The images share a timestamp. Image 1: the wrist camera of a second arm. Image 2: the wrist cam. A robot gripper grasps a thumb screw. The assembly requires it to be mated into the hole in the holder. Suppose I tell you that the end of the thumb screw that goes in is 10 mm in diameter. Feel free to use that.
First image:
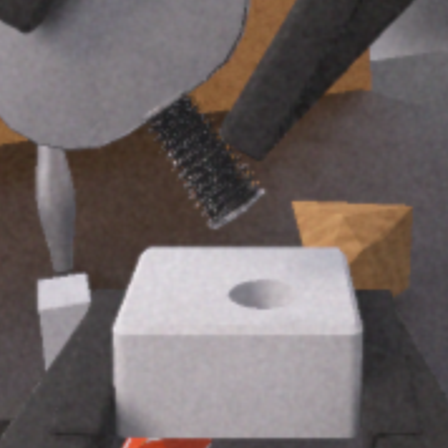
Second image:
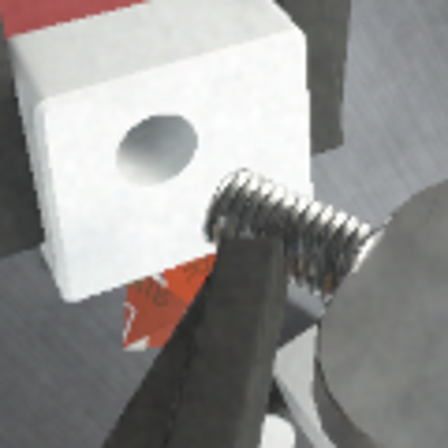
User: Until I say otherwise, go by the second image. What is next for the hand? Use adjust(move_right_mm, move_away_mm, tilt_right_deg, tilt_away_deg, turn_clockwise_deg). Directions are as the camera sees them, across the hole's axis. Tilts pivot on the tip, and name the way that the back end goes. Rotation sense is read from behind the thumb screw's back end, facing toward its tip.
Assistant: adjust(-3.1, -2.3, -28, -21, 0)
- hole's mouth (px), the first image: (263, 293)
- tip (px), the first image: (238, 210)
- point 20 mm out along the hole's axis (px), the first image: (263, 163)
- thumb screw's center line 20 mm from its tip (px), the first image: (162, 98)
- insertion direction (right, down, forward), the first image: [0.00, 0.99, 0.16]
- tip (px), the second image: (224, 205)
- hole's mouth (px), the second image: (157, 150)
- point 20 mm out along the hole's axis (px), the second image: (217, 246)
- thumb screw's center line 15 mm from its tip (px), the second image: (334, 256)
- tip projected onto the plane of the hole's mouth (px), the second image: (186, 147)
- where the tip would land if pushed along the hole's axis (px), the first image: (238, 291)
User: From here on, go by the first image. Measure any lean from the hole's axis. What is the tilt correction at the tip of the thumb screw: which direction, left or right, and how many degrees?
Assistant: Left, 34°
